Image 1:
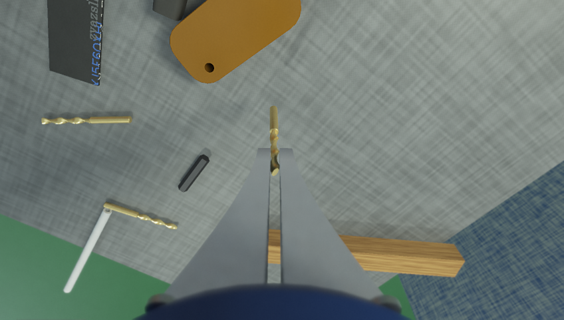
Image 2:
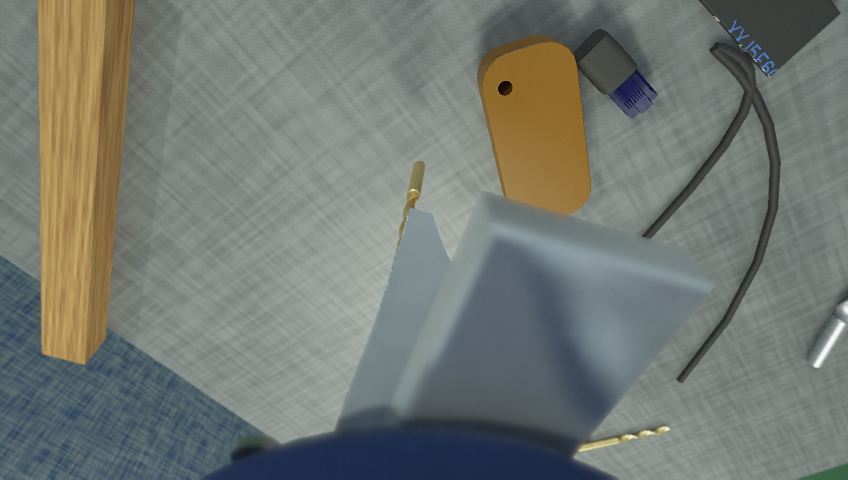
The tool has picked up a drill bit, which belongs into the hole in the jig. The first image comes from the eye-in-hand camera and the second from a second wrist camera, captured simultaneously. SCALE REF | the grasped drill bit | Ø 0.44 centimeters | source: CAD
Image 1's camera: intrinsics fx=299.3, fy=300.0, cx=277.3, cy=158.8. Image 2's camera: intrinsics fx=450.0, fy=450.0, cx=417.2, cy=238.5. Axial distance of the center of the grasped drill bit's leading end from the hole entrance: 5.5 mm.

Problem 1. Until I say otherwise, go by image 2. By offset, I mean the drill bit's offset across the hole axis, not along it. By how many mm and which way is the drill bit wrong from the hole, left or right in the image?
37 mm left
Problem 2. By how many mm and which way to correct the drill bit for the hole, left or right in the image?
37 mm right
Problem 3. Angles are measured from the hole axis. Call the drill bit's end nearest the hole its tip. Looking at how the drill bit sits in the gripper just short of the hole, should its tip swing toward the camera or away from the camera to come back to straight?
Its tip should swing 1.5° toward the camera.
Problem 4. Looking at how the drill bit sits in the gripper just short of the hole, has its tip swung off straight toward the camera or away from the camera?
Its tip has swung 1.5° away from the camera.
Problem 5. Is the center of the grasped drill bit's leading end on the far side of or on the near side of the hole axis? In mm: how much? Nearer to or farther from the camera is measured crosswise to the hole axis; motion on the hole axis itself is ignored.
Far side, 16 mm
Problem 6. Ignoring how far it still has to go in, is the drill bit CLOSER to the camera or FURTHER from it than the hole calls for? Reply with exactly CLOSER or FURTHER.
FURTHER
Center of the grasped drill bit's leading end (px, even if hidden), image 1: (273, 108)
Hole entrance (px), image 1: (209, 67)
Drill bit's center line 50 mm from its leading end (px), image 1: (275, 163)
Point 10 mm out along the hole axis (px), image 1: (205, 72)
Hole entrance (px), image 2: (505, 88)
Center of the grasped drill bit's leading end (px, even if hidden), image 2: (419, 165)
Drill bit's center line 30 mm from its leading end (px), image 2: (412, 202)
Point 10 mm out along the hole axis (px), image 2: (510, 95)
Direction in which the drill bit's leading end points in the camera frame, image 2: [0.08, -0.52, 0.85]
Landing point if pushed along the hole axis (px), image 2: (419, 160)
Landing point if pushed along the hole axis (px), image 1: (273, 105)
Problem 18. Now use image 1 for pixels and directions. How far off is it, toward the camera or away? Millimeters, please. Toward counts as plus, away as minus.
-8 mm
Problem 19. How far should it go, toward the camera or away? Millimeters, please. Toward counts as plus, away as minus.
+8 mm
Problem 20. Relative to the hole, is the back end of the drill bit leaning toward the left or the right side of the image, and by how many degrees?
Toward the right side, 2.7 degrees
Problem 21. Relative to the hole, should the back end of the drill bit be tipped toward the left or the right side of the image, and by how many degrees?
Toward the left side, 2.7 degrees
